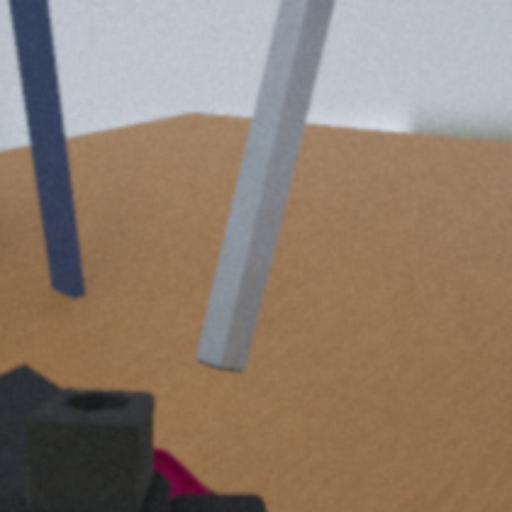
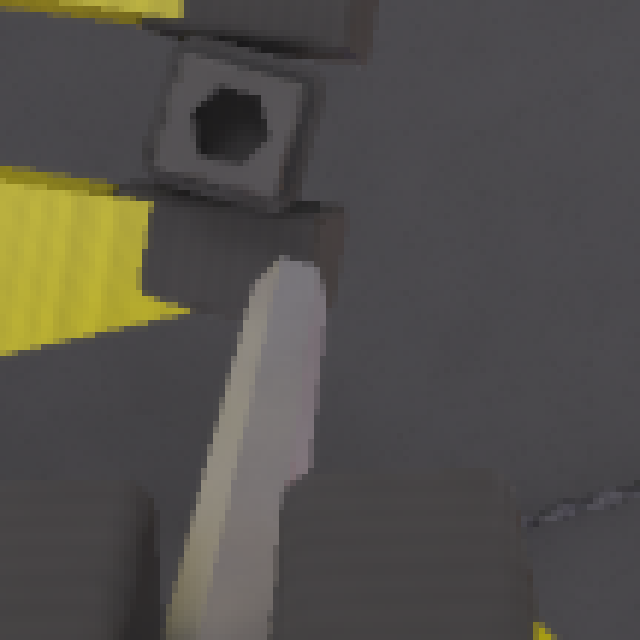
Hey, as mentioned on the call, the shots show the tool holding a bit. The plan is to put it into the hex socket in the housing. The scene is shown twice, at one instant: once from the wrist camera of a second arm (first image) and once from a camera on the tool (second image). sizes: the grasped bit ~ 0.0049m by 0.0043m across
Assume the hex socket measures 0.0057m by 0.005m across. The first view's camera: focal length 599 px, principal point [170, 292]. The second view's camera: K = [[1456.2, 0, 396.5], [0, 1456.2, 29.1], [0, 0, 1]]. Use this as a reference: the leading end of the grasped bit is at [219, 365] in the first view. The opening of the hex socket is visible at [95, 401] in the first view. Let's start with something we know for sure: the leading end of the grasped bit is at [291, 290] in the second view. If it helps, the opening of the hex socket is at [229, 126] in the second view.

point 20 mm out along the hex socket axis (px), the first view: [99, 137]
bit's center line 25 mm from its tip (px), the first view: [289, 75]
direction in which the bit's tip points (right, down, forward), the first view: [-0.22, 0.97, 0.08]
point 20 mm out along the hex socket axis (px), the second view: [208, 134]
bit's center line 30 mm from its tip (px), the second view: [251, 507]
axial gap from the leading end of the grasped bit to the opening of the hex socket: 2 mm
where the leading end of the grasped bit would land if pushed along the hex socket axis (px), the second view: [291, 286]
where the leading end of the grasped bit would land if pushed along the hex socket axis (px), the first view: [219, 387]

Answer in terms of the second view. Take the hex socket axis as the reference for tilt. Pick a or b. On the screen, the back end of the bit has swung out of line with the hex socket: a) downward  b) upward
a

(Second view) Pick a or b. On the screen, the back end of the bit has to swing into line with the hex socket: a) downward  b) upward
b

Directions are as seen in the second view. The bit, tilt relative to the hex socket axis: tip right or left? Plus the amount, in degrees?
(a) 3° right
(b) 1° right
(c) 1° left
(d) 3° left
a

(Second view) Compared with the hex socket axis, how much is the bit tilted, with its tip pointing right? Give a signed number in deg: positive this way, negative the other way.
3

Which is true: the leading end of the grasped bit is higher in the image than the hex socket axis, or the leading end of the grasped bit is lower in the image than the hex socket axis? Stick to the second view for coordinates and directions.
lower

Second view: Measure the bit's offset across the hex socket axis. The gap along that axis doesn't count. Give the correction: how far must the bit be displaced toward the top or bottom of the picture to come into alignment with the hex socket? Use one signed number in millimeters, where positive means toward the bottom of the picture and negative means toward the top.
-11 mm

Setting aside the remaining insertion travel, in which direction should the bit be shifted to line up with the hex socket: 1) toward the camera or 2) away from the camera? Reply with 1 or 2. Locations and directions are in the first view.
1
